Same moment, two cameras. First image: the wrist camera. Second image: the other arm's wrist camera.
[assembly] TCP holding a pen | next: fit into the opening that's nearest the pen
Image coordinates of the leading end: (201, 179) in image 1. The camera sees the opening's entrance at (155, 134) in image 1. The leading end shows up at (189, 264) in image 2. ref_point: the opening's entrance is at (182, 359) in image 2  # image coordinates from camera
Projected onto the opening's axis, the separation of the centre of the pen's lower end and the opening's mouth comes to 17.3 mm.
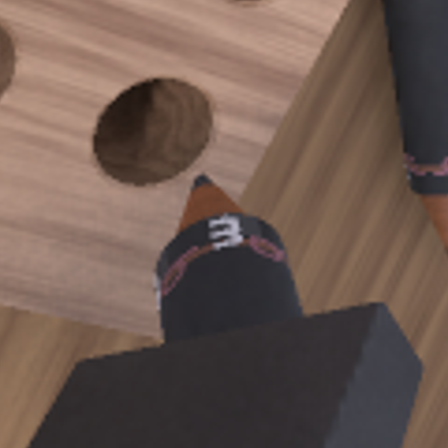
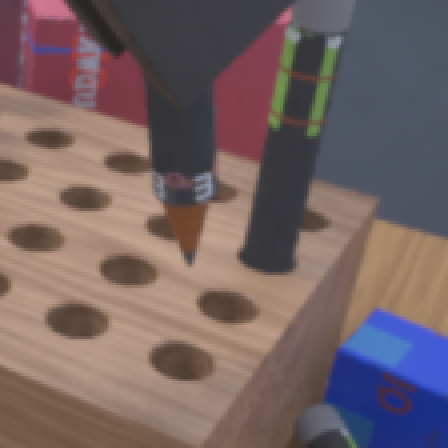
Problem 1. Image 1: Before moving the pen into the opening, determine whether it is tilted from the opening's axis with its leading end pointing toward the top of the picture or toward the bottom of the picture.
Up
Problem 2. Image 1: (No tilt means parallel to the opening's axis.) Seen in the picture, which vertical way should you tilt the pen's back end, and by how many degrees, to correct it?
Up, 2.5°
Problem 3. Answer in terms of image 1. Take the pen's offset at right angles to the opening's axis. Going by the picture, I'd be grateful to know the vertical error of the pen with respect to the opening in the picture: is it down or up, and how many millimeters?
Up, 3.1 mm
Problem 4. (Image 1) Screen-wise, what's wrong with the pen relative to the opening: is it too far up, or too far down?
It's too far up on the screen.
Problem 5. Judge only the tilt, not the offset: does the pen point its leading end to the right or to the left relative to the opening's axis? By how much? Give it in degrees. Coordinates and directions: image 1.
Right, 11.8 degrees
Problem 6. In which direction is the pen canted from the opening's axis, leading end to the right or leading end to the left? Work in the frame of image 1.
Right
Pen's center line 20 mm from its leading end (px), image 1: (229, 303)
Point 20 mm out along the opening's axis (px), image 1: (222, 219)
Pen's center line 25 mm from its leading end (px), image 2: (181, 131)
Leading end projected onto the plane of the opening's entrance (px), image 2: (175, 348)
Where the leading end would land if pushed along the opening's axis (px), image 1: (144, 108)
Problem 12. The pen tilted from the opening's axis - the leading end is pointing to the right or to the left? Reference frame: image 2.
Right
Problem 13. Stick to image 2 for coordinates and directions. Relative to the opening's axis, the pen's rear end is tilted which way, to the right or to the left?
Left
